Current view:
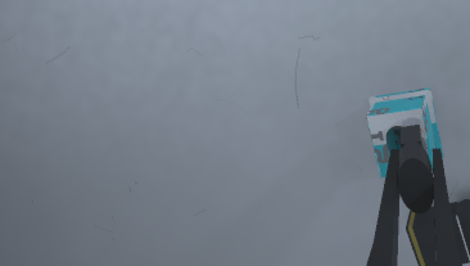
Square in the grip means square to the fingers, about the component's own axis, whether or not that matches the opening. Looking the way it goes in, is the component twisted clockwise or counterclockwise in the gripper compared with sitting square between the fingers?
It's twisted counterclockwise in the gripper.

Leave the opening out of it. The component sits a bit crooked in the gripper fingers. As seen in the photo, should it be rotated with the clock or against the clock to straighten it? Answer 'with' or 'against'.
with

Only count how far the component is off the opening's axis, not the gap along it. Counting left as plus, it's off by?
-3 mm

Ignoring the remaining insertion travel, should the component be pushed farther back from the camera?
Yes.

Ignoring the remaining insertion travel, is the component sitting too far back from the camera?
No.

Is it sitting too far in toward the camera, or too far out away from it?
Too far in toward the camera

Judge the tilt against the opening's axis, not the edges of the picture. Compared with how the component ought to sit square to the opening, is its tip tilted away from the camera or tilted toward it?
Away from the camera

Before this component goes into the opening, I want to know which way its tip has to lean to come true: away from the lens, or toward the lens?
Toward the lens

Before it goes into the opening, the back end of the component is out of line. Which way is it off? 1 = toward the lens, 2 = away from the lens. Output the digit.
1

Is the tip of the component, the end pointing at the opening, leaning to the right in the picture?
No

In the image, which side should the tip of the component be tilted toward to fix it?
Right

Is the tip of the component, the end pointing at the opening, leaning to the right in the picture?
No
